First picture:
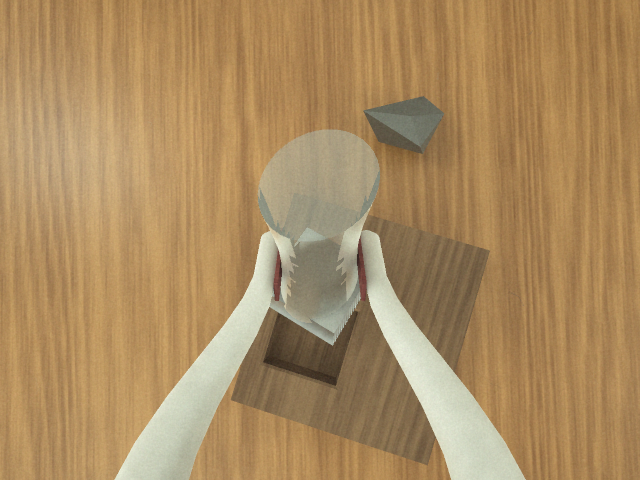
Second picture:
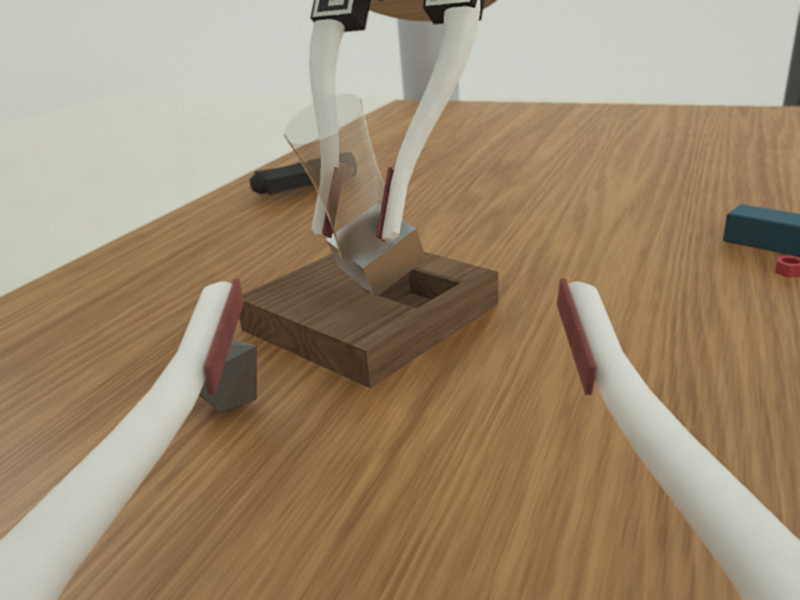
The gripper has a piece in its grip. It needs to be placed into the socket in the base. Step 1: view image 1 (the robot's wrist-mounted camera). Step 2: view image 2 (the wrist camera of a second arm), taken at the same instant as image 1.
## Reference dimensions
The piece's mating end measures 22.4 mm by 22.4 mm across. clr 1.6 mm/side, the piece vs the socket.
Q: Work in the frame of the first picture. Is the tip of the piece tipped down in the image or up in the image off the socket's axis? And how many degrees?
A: down, 23°
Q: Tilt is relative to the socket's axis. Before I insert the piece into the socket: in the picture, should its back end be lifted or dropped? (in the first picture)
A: Dropped
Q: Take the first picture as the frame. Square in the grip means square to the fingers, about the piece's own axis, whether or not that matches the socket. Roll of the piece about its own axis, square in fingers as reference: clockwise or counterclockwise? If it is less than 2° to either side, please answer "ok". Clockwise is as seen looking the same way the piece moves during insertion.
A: clockwise
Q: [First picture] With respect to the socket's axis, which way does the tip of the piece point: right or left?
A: left
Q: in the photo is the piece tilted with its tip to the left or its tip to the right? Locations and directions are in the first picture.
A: left
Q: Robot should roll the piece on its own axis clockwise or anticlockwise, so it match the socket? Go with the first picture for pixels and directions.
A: anticlockwise
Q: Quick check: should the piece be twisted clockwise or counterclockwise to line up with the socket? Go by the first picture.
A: counterclockwise
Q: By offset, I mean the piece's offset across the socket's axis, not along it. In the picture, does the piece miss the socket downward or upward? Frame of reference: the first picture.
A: It misses upward in the picture.
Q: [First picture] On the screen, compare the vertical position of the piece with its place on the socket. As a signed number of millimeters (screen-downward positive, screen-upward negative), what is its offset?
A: -15 mm
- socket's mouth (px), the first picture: (310, 337)
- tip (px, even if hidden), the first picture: (319, 295)
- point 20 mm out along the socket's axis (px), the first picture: (304, 349)
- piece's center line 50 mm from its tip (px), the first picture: (319, 211)
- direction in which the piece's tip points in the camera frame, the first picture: [0.00, 0.44, 0.90]
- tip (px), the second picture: (382, 264)
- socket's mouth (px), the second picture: (412, 285)
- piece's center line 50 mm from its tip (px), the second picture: (335, 147)
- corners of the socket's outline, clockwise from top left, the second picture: (363, 289), (408, 266), (460, 281), (416, 307)
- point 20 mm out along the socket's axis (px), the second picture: (409, 234)
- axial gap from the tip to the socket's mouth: 14 mm
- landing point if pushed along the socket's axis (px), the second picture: (385, 301)
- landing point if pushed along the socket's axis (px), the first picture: (322, 292)
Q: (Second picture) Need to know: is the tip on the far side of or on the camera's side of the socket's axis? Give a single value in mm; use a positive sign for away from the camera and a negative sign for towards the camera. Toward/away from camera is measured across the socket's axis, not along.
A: -12
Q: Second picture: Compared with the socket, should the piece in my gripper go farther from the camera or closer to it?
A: It should go farther from the camera.
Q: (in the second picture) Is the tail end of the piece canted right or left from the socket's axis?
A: left
